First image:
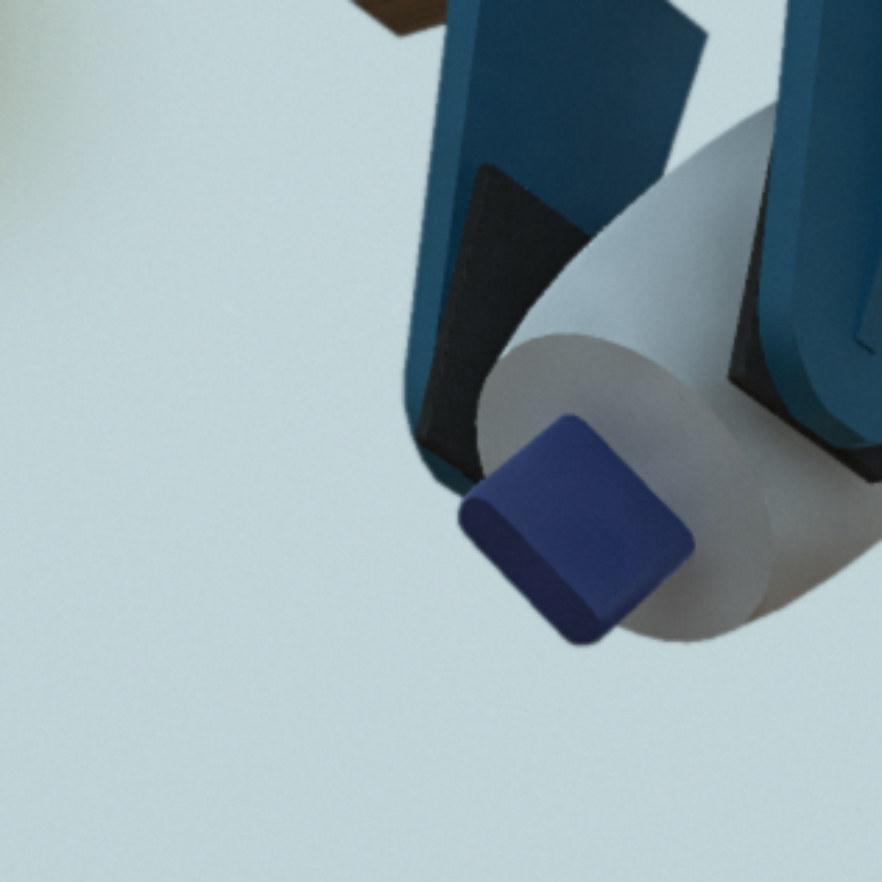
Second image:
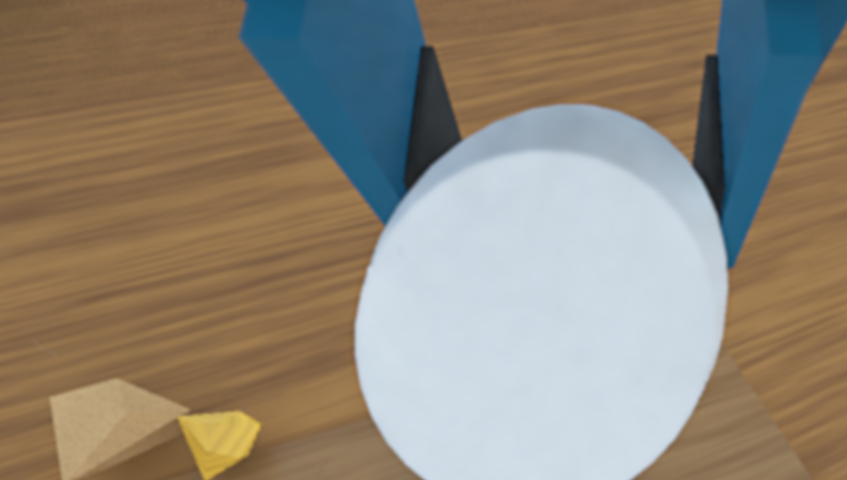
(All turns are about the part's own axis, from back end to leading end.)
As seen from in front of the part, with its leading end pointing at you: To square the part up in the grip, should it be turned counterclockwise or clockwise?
clockwise
